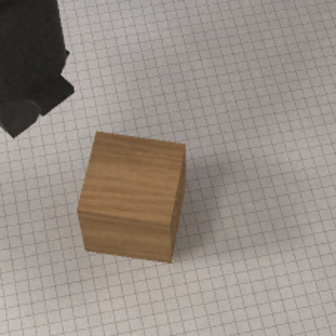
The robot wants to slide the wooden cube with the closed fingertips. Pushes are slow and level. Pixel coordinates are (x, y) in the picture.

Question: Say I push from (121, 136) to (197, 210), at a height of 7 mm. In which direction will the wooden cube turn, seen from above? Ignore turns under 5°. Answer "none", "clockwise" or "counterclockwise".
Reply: clockwise
